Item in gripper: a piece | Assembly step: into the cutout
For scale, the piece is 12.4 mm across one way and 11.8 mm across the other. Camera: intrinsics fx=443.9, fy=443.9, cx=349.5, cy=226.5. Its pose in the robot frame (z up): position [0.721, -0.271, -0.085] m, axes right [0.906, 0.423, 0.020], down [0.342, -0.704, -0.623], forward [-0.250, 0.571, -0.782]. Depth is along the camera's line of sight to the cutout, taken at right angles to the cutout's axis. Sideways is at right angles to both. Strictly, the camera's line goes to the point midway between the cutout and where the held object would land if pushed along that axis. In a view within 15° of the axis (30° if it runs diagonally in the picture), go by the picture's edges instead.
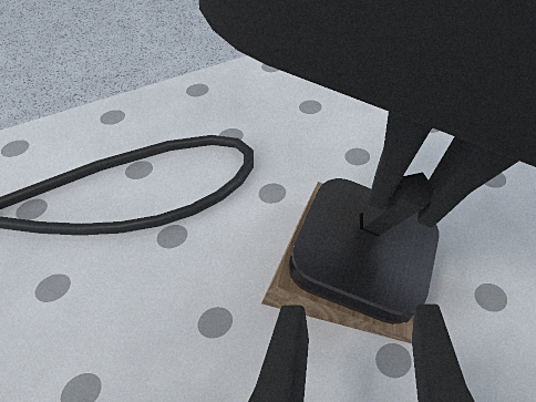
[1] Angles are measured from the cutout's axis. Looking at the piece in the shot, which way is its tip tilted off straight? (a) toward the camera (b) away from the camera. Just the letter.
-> b
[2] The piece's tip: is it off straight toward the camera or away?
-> Away, by 17°.
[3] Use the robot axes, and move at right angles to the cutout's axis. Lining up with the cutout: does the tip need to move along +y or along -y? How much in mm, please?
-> +y, 1 mm
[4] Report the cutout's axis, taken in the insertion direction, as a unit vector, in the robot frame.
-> [-0.25, -0.04, -0.97]
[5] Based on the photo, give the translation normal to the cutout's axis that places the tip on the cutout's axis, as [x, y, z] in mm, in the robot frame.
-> [-0.4, 0.9, 0.1]
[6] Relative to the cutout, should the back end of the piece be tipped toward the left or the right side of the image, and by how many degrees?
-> Toward the left side, 10 degrees
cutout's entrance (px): [372, 222]
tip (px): [375, 219]
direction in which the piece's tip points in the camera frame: [-0.28, 0.23, 0.93]
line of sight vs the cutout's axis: 39 degrees
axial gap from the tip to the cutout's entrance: 4 mm
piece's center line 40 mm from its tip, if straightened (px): [412, 153]
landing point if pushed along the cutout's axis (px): [372, 224]
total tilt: 20 degrees
